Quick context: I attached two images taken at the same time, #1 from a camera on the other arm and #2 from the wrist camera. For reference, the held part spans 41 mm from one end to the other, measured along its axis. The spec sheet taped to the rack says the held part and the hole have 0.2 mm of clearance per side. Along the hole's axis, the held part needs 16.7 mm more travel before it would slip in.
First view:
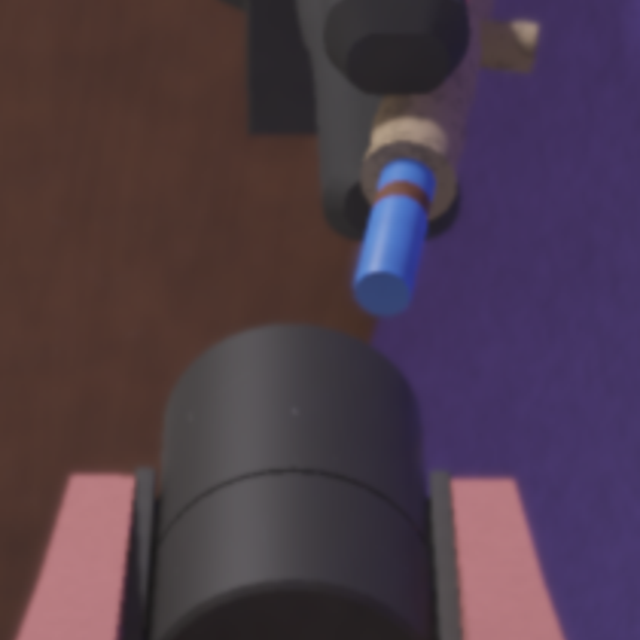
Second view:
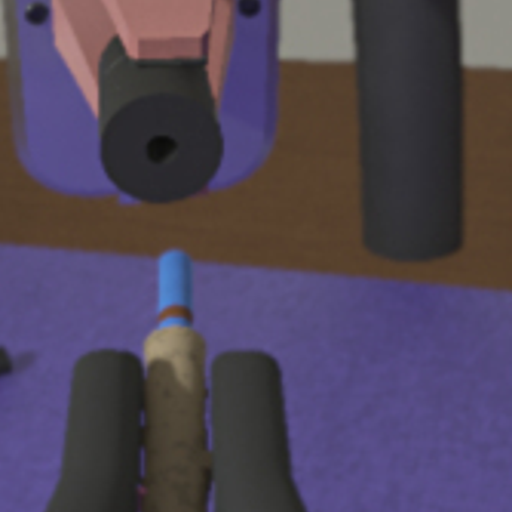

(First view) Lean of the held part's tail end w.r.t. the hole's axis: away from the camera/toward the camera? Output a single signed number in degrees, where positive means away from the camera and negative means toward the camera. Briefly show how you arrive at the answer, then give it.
Tip at [382, 293]
20 mm back along its center line: [420, 128]
If it were straight, that would be at [375, 143]
The difference has a component of 16.6 px toward the camera
At about 12.41 px/mm, that's 16.6 / 12.41 = 1.3 mm
Its tail end leans asin(1.3 / 20) = 4° that way, so its tip points away from the camera
Final answer: -4

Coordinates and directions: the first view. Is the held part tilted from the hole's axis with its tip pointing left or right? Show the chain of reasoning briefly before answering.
Tip at [382, 293]
20 mm back along its center line: [420, 128]
If it were straight, that would be at [375, 143]
The difference has a component of 44.8 px right
At about 13.84 px/mm, that's 44.8 / 13.84 = 3.2 mm
Its tail end leans asin(3.2 / 20) = 9° that way, so its tip points left
Final answer: left

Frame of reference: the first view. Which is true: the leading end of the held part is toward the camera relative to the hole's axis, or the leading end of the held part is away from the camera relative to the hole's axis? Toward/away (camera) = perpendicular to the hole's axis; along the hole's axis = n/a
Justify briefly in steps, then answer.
The first view: tip at [382, 293], hole at [294, 433]
The second view: tip at [176, 262], hole at [161, 149]
Let g be the gap along the axis, d the offset away from the first view's camera, and s the offset to the right in the first view
s ≈ 5.8 mm
In the first view it looks 9.3 mm out along the axis: 0.58 g - 0.81 d + 0.03 s = 9.3
In the second view it looks 0.0 mm across the axis (right is positive): 0.99 d - 0.13 s = 0.0
Solving: g = 16.8 mm, d = 0.8 mm
Final answer: away

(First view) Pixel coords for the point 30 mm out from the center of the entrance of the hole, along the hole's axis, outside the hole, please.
[295, 182]

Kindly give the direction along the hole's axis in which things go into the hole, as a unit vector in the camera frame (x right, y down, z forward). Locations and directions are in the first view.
[0.05, 0.66, -0.75]

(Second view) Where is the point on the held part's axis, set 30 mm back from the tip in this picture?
[175, 476]

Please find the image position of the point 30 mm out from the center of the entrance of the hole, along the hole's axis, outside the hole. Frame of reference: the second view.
[179, 289]

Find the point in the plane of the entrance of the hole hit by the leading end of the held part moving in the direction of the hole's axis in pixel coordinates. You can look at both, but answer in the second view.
[166, 189]

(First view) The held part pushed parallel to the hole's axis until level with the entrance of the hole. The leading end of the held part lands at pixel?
[389, 442]
